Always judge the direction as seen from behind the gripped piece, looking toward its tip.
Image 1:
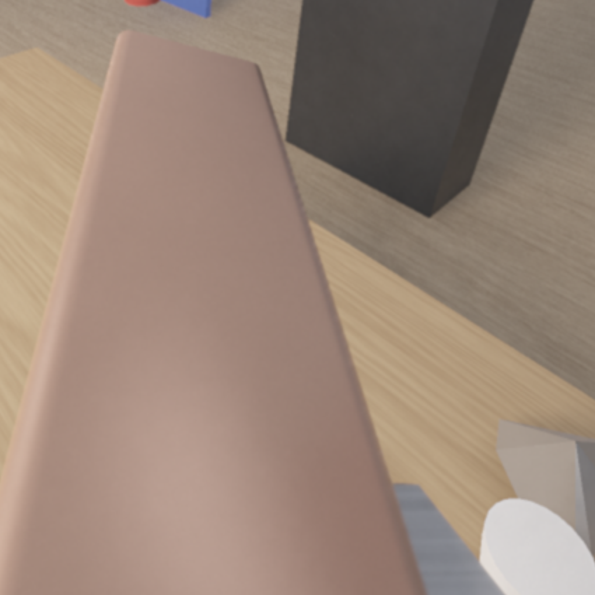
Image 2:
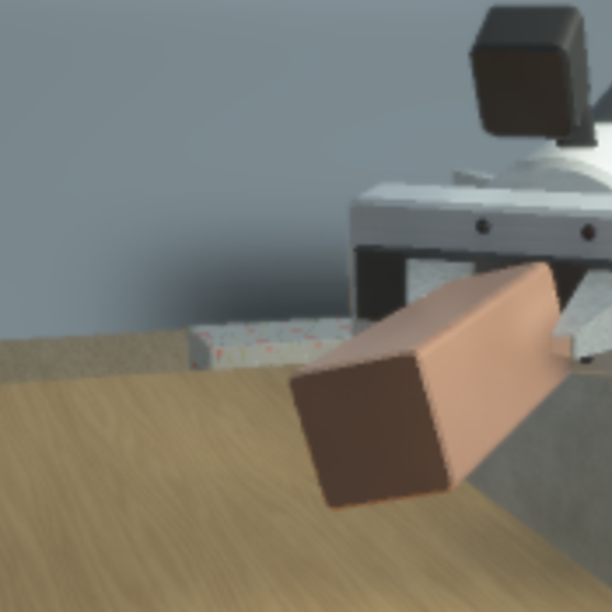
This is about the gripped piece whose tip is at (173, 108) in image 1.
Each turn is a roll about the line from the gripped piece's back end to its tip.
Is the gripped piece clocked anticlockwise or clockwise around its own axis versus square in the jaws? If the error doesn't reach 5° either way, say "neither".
clockwise
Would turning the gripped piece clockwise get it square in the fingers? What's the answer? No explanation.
no
